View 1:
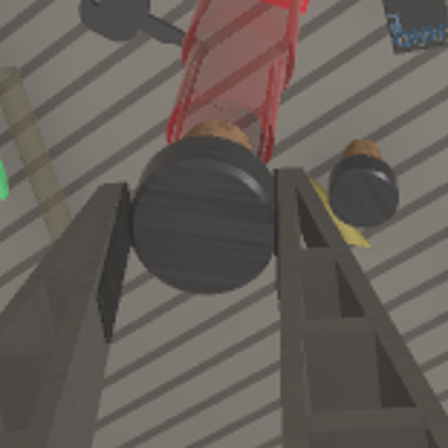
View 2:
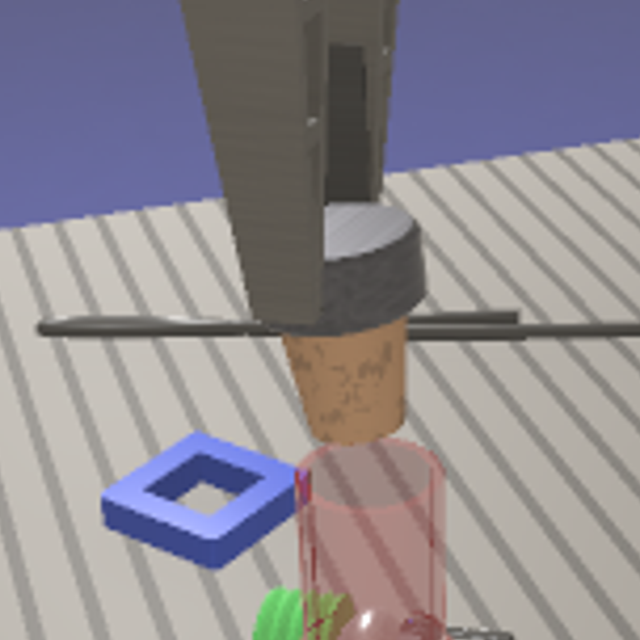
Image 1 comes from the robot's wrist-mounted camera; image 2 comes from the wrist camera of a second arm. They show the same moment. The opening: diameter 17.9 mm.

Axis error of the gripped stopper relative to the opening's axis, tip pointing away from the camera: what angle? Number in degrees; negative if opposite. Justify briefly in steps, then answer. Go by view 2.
If it were straight, the gripped stopper would be seen about 60° from end-on
It's seen about 65° from end-on
Its tail end leans 65 - 60 = 5° further from the camera, so its tip points nearer to the camera
Final answer: -5

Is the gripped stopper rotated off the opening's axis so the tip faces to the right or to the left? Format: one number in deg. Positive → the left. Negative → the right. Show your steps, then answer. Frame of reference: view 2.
Tip at (357, 423)
20 mm back along its center line: (338, 292)
If it were straight, that would be at (353, 296)
The difference has a component of 14.3 px to the left
At about 7.32 px/mm, that's 14.3 / 7.32 = 2.0 mm
Its tail end leans asin(2.0 / 20) = 6° that way, so its tip points to the right
Final answer: -6

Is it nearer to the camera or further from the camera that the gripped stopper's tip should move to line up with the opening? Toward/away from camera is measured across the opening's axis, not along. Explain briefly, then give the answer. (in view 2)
View 2: tip at (357, 423), opening at (369, 474)
View 1: tip at (216, 153), opening at (219, 138)
Let g be the gap along the axis, d the offset away from view 2's camera, and s the offset to the right in view 2
s ≈ -1.4 mm
In view 2 it looks 7.2 mm out along the axis: 0.85 g + 0.52 d = 7.2
In view 1 it looks 0.0 mm across the axis (right is positive): 0.83 d + 0.56 s = 0.0
Solving: g = 7.9 mm, d = 0.9 mm
Final answer: Nearer

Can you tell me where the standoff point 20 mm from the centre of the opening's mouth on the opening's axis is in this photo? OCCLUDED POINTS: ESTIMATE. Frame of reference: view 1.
(206, 197)

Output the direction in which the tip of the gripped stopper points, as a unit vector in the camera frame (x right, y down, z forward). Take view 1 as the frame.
[0.10, -0.26, 0.96]

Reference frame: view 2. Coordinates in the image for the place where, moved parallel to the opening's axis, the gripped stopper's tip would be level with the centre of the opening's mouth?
(359, 471)

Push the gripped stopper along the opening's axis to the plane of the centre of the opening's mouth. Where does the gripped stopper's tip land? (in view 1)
(221, 131)

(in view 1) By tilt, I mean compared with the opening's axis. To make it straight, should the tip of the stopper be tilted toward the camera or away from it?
The tip should be tilted 7° toward the camera.

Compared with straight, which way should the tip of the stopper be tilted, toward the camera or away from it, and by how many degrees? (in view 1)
Toward the camera, 7°
